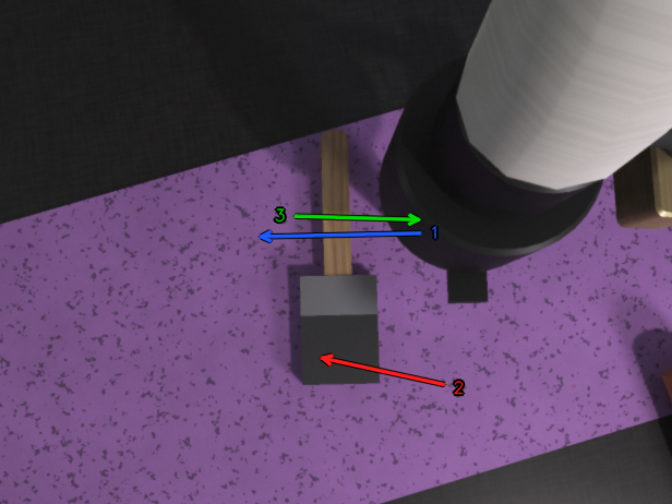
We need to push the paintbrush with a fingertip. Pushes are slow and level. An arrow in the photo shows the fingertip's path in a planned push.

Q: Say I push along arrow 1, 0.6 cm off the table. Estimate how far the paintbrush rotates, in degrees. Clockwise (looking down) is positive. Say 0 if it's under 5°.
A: -43
